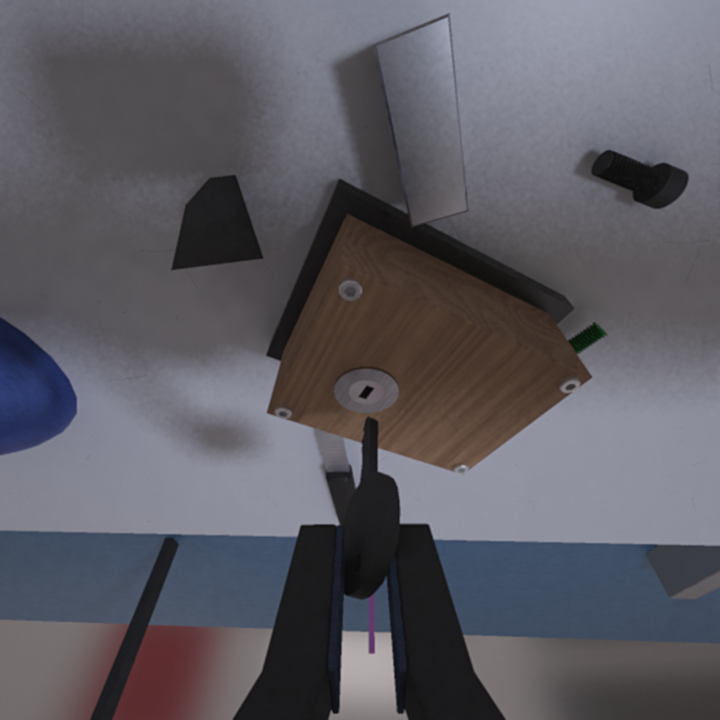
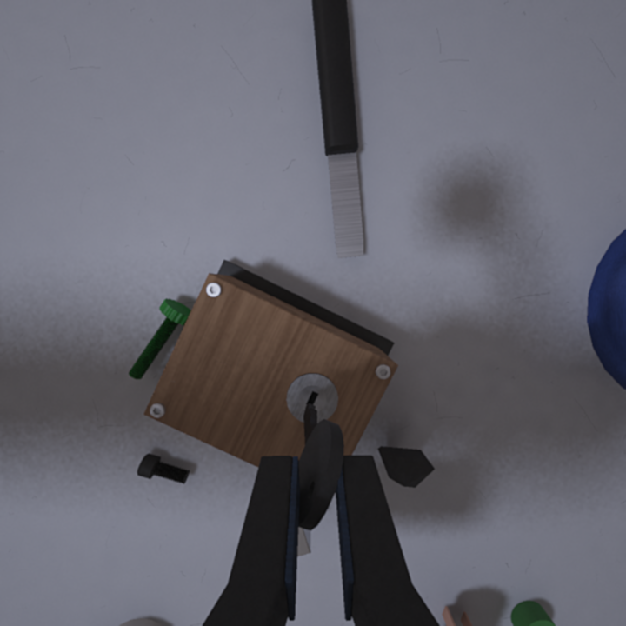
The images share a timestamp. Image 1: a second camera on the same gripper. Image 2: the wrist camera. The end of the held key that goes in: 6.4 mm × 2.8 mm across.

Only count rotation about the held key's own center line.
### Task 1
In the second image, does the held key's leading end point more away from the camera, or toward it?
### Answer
Away
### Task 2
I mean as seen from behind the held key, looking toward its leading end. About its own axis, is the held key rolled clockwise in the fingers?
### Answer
Yes
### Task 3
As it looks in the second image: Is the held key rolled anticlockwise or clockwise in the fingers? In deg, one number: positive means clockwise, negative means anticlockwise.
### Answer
26
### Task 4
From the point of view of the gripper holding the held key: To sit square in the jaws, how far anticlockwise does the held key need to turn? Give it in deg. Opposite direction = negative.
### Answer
26
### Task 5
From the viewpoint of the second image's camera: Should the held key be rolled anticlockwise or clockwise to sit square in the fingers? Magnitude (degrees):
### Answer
Anticlockwise, 26°
